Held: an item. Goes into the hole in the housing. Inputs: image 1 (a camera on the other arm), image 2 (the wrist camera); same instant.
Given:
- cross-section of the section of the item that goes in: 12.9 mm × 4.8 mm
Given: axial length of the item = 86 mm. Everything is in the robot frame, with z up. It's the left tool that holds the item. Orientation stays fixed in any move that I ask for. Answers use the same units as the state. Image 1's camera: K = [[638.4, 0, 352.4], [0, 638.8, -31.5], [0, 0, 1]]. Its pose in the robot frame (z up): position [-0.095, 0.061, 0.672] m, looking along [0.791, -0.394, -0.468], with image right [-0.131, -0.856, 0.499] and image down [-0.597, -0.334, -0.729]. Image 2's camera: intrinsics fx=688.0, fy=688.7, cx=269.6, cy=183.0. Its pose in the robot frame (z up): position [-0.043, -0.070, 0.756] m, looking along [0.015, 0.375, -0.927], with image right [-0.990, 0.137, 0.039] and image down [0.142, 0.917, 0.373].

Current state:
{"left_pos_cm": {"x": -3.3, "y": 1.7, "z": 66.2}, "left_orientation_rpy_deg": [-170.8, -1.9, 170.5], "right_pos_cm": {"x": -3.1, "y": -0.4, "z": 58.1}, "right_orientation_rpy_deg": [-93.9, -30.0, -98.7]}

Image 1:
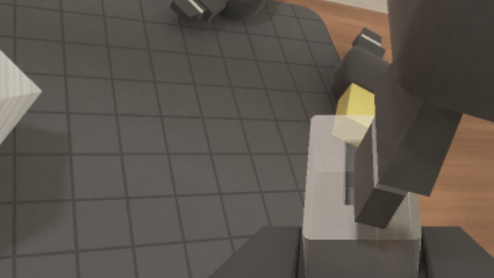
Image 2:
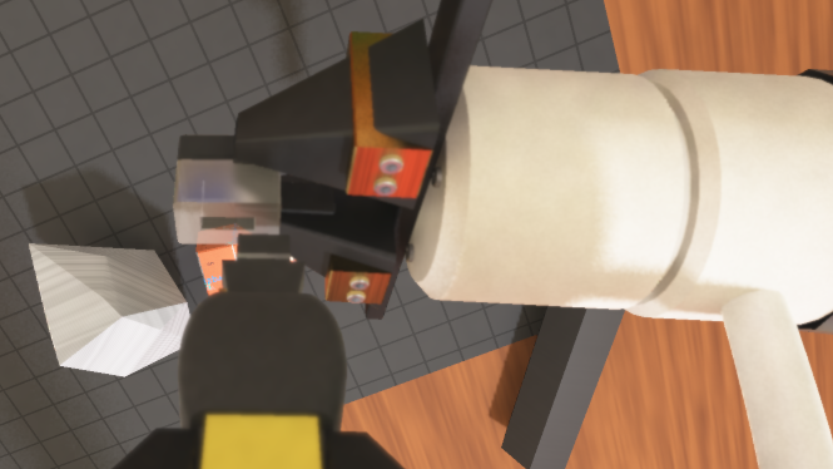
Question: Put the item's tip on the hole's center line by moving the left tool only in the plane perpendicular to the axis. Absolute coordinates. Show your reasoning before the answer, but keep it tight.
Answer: Now at {"x": -3.3, "y": 1.7, "z": 66.2}
Move by {"x": 0.9, "y": -0.1, "z": -0.1}
x: -3.3 + 0.9 = -2.4
y: 1.7 - 0.1 = 1.6
z: 66.2 - 0.1 = 66.1
=> {"x": -2.4, "y": 1.6, "z": 66.1}

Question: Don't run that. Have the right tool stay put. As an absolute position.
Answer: {"x": -3.1, "y": -0.4, "z": 58.1}
